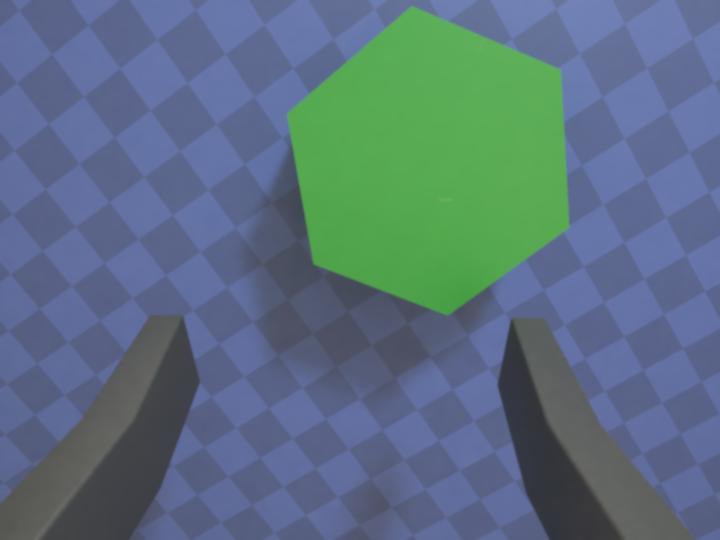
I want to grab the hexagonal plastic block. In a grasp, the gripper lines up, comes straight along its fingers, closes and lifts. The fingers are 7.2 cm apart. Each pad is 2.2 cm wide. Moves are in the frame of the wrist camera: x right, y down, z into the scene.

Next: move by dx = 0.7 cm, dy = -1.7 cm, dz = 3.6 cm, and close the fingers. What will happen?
A finger hits the hexagonal plastic block on the way in.
